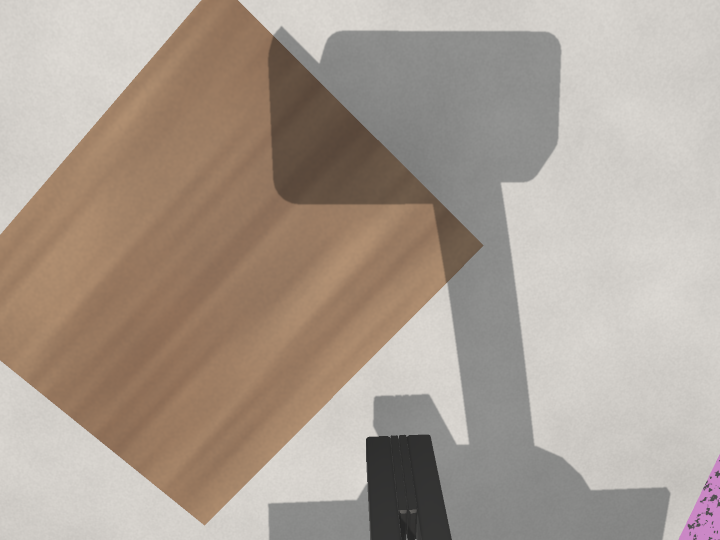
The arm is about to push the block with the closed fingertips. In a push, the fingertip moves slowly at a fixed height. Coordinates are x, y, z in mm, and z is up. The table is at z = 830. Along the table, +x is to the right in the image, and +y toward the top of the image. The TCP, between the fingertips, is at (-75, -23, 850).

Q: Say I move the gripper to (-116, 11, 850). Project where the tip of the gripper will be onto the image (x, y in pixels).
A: (220, 316)

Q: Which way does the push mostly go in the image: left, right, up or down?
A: left

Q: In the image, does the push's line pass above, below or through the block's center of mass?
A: Below it

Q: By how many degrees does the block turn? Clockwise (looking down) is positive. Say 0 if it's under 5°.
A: 25
